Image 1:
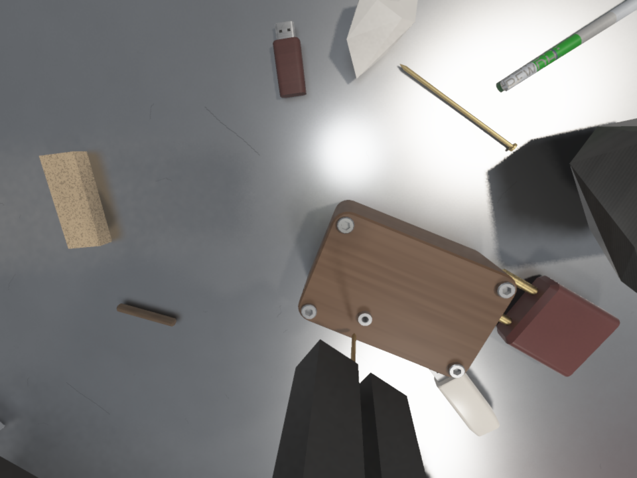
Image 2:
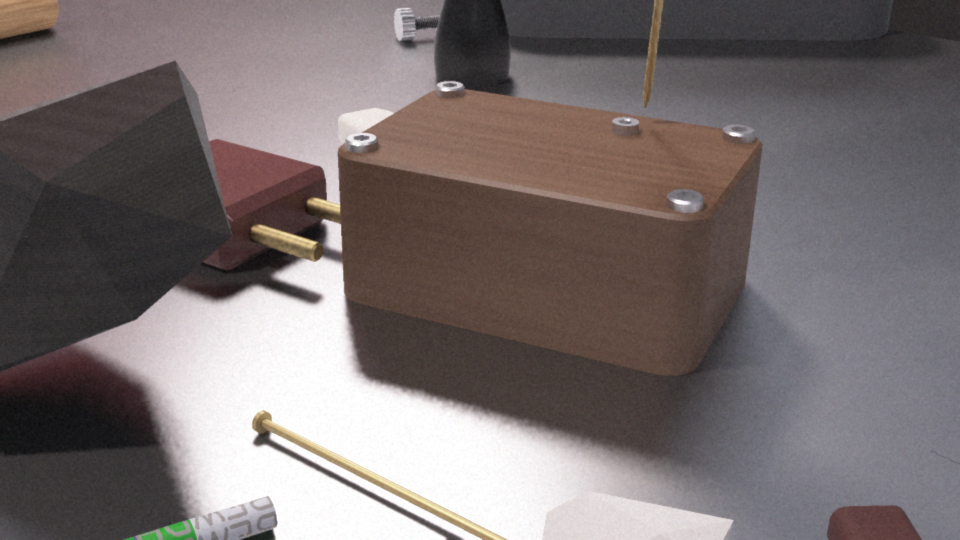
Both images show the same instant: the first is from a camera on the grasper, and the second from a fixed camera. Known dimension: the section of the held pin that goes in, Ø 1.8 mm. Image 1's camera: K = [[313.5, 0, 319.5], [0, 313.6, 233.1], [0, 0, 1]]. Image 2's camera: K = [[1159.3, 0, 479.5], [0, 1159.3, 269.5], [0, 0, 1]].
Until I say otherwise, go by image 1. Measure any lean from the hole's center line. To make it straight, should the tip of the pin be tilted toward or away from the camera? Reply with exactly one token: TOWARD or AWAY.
TOWARD
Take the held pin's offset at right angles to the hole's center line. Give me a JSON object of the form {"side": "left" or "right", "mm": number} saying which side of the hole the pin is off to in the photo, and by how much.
{"side": "left", "mm": 4.8}
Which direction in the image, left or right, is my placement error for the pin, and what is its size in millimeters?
Left, 4.8 mm
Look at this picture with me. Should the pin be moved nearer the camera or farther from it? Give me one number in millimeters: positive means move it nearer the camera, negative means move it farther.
+5.4 mm
